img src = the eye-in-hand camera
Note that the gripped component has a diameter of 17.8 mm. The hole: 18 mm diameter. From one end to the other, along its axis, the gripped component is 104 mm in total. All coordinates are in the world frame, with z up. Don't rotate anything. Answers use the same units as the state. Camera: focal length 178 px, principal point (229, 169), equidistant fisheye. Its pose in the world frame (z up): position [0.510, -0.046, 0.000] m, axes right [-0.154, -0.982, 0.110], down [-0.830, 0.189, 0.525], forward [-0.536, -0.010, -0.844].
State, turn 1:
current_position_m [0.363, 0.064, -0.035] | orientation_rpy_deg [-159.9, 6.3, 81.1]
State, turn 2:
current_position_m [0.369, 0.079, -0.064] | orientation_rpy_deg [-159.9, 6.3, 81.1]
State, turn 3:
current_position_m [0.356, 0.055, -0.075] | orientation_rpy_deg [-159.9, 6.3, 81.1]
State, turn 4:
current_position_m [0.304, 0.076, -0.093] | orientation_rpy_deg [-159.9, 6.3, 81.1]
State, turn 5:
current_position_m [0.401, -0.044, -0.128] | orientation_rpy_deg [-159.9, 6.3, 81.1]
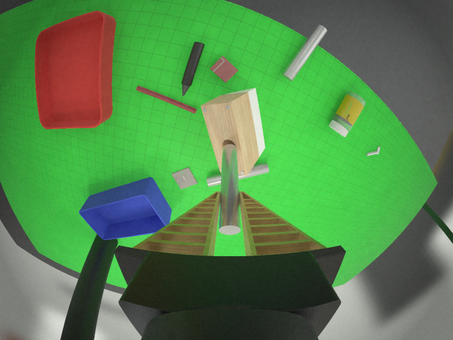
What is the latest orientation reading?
[-159.9, 6.3, 81.1]
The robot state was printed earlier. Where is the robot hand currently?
[0.401, -0.044, -0.128]
